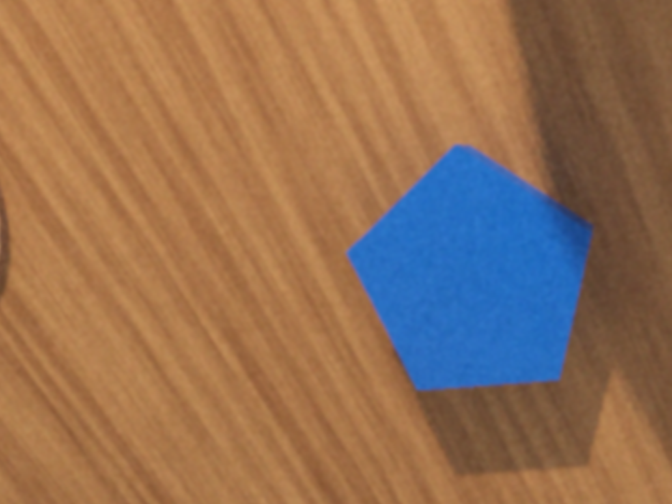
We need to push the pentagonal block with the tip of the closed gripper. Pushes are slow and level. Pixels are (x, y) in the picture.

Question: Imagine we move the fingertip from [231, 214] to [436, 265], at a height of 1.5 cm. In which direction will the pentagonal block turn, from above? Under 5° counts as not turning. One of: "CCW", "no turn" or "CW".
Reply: no turn
